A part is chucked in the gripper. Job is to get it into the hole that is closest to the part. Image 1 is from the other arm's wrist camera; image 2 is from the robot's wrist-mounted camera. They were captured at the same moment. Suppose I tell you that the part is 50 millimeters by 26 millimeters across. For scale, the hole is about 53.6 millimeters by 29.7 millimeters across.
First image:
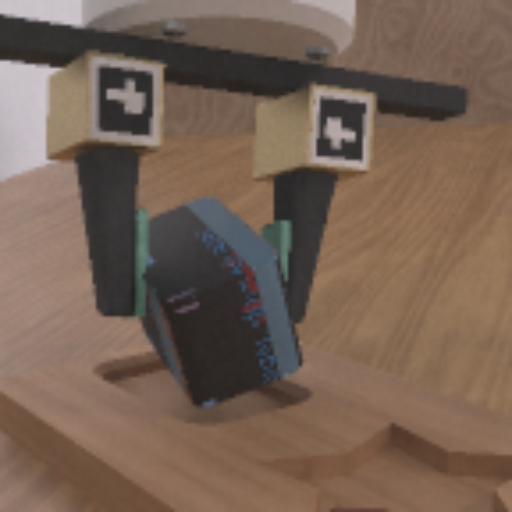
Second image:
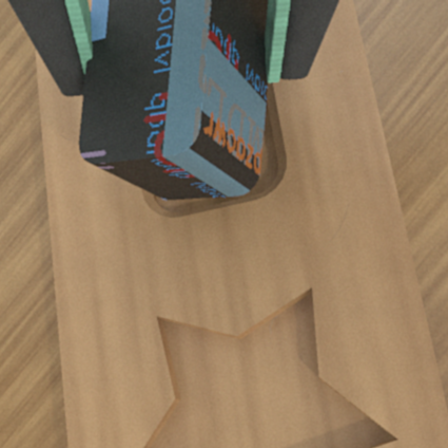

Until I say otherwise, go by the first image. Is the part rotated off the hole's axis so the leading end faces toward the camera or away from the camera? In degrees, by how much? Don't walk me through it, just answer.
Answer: Away, 11 degrees

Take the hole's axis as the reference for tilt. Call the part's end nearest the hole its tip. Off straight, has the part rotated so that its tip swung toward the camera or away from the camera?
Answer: Away from the camera

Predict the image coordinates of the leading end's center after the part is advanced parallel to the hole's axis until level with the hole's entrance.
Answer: [219, 381]

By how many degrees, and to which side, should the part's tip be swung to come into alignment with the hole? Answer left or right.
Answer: 13 degrees, left

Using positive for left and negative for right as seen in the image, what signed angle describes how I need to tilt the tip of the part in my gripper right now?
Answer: 13°

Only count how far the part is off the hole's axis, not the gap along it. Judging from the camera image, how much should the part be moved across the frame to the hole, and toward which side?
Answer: 6 mm toward the left

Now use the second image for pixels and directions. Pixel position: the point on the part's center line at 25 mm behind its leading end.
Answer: [147, 20]

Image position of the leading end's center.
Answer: [212, 84]

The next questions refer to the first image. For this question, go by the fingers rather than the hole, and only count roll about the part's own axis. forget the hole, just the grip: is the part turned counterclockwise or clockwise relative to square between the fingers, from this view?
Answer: clockwise

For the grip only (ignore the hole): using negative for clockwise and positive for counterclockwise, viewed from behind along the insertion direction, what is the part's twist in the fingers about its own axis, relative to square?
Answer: -10°

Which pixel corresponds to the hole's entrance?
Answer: [196, 380]

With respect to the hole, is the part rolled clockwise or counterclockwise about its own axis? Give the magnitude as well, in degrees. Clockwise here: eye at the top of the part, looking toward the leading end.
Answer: Clockwise, 15 degrees

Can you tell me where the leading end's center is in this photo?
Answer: [218, 346]

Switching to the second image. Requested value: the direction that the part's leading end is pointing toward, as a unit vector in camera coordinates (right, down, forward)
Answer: [0.51, 0.07, 0.86]

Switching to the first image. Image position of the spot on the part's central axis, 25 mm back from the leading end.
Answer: [190, 247]

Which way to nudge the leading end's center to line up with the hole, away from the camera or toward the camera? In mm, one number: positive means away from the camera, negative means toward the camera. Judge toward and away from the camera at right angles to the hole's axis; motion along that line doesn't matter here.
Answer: 1

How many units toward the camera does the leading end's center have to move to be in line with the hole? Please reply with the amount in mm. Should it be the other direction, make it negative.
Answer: -1

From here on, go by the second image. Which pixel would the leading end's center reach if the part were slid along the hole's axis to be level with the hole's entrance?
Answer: [219, 105]

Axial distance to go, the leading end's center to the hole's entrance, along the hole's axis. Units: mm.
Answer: 8 mm

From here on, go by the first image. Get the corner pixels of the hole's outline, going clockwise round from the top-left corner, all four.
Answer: [91, 367], [192, 344], [314, 396], [201, 425]

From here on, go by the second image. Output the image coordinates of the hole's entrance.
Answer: [199, 94]

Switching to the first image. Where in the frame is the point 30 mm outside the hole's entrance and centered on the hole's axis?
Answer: [191, 252]

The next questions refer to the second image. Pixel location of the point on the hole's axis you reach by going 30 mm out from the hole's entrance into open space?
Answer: [163, 0]

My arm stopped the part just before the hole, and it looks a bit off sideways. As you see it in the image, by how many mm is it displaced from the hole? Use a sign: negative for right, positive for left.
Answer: -3 mm
